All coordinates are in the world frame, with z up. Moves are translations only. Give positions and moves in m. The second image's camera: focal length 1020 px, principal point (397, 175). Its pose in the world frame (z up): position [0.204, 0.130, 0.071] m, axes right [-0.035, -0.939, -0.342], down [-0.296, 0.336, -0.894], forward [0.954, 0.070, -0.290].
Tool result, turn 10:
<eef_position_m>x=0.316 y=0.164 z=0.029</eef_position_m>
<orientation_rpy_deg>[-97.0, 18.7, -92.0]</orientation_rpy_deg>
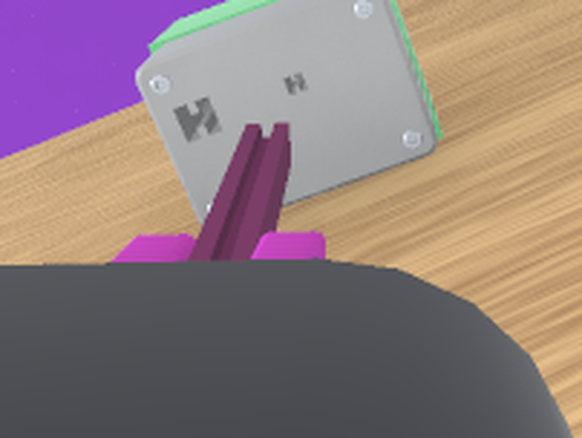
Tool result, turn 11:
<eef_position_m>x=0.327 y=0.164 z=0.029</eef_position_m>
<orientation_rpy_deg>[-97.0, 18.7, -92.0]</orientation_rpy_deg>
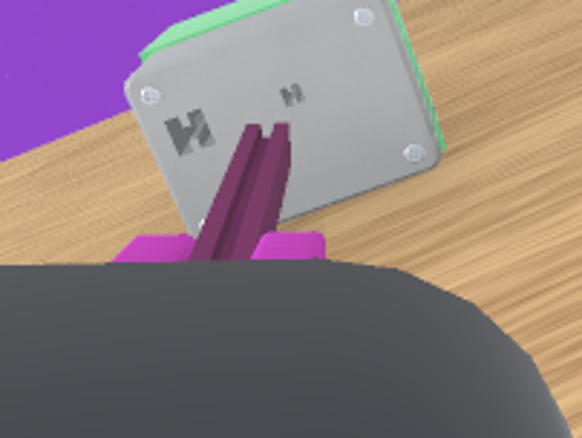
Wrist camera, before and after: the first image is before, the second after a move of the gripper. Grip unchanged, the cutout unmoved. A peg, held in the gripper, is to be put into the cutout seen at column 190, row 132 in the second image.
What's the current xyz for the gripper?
x=0.327 y=0.164 z=0.029
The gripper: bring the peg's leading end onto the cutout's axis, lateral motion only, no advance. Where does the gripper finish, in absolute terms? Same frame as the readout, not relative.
x=0.327 y=0.184 z=0.031
